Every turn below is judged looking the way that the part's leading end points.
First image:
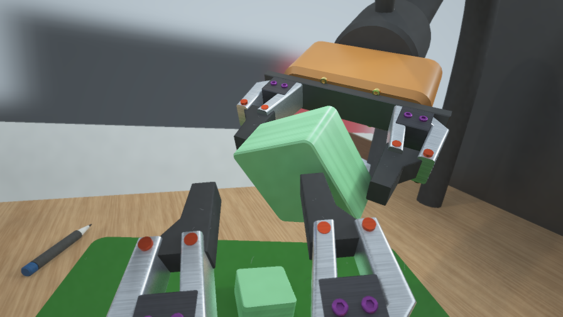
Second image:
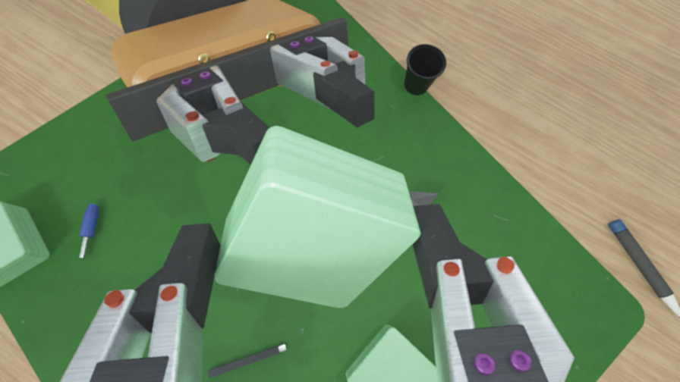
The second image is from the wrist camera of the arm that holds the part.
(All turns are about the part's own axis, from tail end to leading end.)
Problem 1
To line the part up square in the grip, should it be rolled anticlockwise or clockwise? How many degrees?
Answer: 31° anticlockwise
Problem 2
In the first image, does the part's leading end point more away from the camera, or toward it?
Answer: toward
